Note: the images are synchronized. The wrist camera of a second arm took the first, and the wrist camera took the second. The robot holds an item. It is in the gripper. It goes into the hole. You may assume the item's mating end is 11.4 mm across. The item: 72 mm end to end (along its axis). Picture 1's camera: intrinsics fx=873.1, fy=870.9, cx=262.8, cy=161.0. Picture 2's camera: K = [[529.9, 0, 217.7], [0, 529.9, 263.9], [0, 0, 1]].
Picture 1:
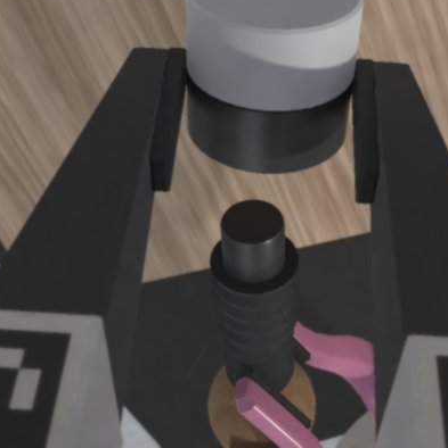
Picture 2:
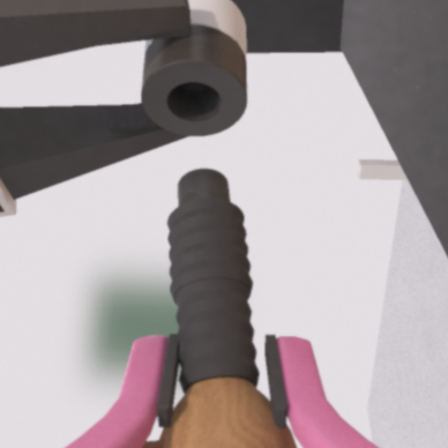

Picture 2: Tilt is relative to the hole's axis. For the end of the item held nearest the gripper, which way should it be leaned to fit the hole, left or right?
left
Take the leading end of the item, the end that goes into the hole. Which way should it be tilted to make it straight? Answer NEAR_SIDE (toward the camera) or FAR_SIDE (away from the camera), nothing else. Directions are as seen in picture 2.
NEAR_SIDE
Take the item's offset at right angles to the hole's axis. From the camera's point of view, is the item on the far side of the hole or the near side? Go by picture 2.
The far side
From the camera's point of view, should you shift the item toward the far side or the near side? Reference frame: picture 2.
The near side
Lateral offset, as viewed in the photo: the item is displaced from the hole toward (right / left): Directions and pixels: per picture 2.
Right
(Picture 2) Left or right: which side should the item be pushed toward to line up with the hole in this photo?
left
